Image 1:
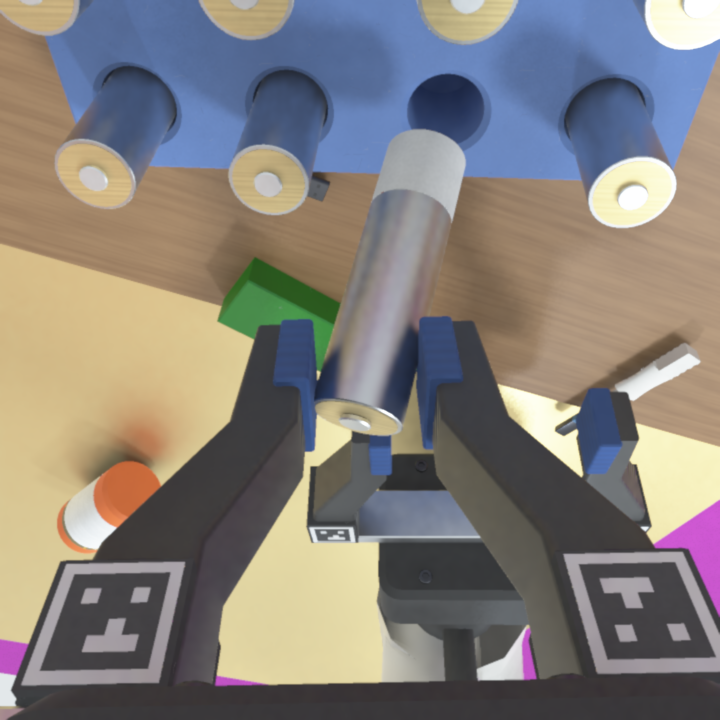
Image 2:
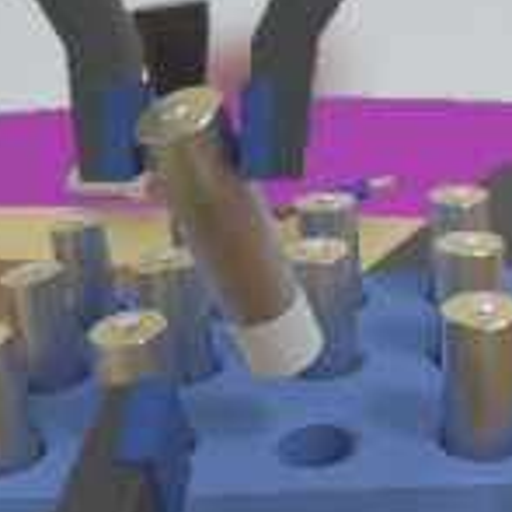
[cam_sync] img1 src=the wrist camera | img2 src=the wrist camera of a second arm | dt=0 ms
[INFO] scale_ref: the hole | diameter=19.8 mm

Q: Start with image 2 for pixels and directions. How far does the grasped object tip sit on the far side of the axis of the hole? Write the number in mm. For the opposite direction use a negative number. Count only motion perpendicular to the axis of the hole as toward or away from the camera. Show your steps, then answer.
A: Image 2: tip at (284, 349), hole at (314, 440)
Image 1: tip at (426, 157), hole at (445, 114)
Let g be the gap along the axis, d the offset away from image 2's camera, and s the offset to the right in image 2
s ≈ -4.5 mm
In image 2 it looks 21.3 mm out along the axis: 0.84 g + 0.55 d + 0.01 s = 21.3
In image 1 it looks 8.9 mm out along the axis: 0.47 g - 0.88 d - 0.03 s = 8.9
Solving: g = 23.7 mm, d = 2.7 mm
Answer: 2.7
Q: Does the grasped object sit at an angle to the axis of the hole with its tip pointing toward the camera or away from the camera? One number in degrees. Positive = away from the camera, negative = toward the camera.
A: 17
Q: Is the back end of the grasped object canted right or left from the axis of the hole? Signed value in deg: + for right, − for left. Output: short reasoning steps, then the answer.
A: Tip at (284, 349)
50 mm back along its center line: (204, 175)
If it were straight, that would be at (259, 135)
The difference has a component of 56.8 px left
At about 5.01 px/mm, that's 56.8 / 5.01 = 11.3 mm
Its back end leans asin(11.3 / 50) = 13° that way, so its tip points right
Answer: -13
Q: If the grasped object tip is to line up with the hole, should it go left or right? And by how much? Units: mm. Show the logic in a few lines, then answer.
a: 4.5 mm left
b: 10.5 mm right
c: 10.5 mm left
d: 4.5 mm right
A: Tip at (284, 349), hole at (314, 440)
Gap along the axis ≈ 23.8 mm
Pushed straight in, it lands at (295, 436)
Its miss has a component of 18.7 px left
Scale that way ≈ 4.14 px/mm
Offset = 18.7 / 4.14 = 4.5 mm
Answer: d
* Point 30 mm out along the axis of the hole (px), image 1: (447, 180)
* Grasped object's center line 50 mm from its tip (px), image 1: (374, 350)
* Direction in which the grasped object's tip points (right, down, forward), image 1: [0.25, -0.89, 0.38]
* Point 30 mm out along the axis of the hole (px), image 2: (301, 328)
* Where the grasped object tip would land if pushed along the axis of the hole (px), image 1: (426, 106)
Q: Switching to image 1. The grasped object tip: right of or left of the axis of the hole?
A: Left
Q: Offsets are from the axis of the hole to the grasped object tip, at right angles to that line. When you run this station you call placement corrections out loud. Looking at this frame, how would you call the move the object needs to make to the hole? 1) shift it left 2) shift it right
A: 2
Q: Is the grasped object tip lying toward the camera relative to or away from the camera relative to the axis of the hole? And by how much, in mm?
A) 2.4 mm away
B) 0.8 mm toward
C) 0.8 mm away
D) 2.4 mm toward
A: D
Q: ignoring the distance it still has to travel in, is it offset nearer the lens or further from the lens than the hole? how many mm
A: nearer the lens, 2.4 mm
